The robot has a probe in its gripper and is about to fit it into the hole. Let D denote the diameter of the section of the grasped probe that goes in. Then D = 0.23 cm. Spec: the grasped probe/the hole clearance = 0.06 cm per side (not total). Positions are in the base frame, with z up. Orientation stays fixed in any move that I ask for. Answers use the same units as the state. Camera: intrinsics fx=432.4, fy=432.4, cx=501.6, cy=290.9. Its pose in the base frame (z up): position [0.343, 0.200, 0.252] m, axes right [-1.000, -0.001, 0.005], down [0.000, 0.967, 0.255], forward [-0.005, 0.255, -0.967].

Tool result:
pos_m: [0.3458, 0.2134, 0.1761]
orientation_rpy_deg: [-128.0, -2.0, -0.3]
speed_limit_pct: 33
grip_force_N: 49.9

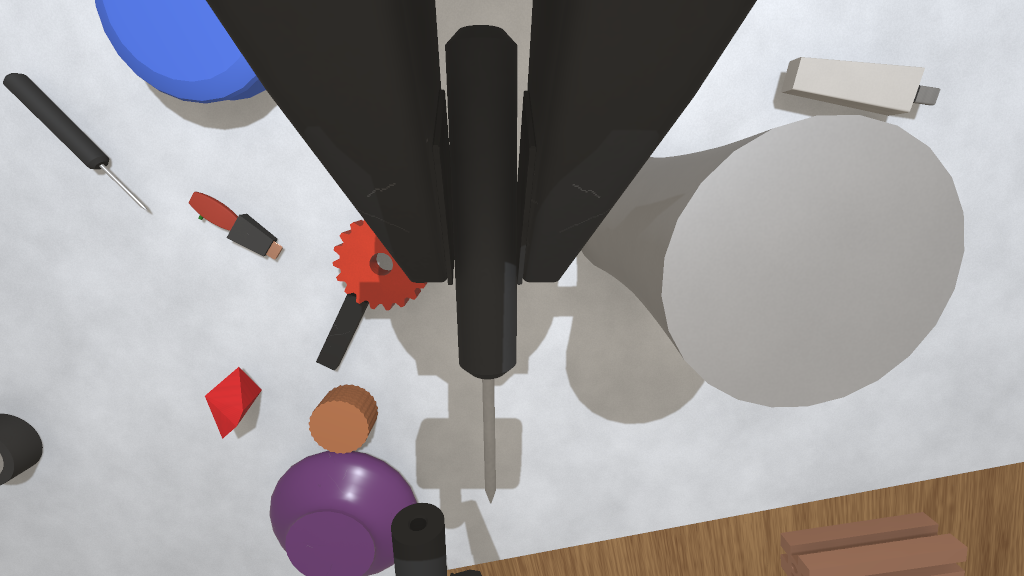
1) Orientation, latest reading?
[-128.0, -2.0, -0.3]

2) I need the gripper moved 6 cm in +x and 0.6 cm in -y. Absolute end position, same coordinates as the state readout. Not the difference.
[0.4058, 0.2074, 0.1761]

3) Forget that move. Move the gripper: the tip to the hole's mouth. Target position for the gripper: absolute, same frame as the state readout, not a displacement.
[0.3614, 0.2180, 0.1766]
